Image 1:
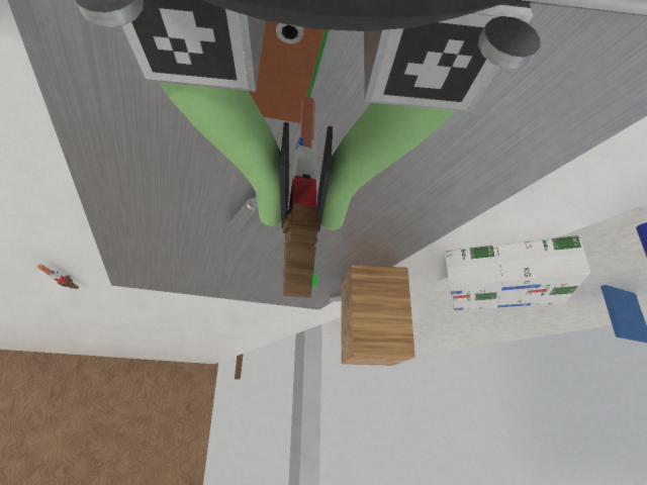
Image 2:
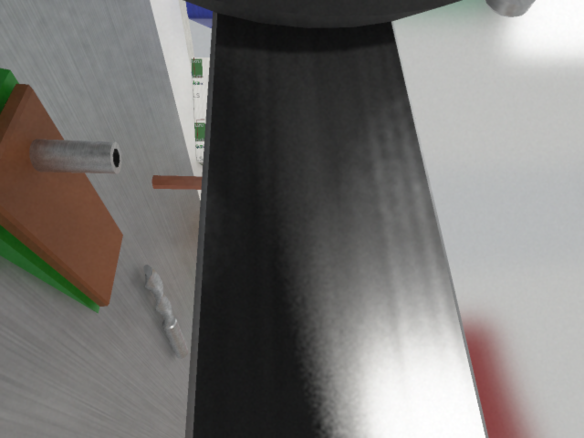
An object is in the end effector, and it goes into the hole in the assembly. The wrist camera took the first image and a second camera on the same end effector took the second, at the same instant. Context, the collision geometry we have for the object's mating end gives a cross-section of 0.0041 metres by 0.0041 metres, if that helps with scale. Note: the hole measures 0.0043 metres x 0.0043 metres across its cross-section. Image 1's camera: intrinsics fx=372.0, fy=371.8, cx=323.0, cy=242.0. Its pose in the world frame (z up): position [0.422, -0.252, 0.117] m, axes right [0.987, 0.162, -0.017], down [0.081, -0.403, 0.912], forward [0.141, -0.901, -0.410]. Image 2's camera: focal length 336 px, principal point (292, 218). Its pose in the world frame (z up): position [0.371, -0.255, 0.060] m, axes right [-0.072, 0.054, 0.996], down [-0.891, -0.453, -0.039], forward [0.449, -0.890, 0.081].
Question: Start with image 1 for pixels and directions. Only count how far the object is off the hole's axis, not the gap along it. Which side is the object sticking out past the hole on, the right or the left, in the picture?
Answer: right
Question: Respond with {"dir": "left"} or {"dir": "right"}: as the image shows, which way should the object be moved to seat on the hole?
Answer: {"dir": "left"}
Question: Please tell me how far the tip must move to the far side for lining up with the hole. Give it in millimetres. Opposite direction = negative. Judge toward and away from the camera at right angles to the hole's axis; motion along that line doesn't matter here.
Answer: -22.7
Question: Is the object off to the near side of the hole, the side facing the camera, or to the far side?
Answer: far
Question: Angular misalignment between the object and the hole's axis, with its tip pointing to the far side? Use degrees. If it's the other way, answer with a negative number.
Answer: 0
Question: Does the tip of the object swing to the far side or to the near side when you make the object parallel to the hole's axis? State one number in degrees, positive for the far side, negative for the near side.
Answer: 0
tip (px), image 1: (308, 101)
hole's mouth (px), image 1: (289, 32)
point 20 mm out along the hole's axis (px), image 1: (284, 93)
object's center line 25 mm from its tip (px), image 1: (304, 169)
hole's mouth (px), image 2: (116, 158)
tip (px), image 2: (153, 181)
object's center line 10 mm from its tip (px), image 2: (187, 182)
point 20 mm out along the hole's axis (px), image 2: (204, 160)
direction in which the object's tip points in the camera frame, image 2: [-0.99, -0.01, -0.16]
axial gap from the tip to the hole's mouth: 2.7 mm
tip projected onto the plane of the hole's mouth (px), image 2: (144, 181)
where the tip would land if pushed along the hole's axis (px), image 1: (309, 94)
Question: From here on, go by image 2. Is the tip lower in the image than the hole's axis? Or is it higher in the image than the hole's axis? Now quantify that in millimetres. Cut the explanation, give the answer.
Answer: 6.0 mm lower
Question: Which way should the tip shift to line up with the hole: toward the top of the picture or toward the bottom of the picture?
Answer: up
